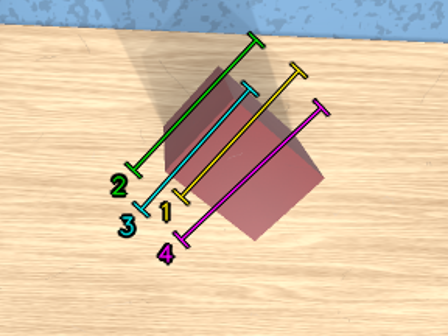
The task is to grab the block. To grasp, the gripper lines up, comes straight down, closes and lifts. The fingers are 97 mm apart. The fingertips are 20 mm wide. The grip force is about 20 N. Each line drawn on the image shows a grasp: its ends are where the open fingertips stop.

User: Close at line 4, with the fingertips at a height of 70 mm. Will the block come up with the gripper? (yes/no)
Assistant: no
